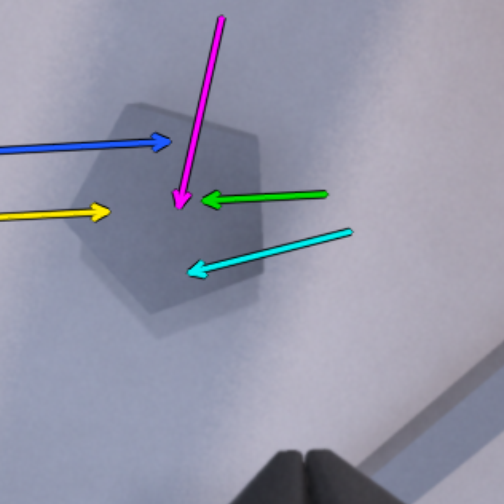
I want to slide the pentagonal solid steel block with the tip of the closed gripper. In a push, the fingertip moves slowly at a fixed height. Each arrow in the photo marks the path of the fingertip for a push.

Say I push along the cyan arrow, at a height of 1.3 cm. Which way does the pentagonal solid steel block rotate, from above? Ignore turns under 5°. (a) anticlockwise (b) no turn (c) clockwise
c
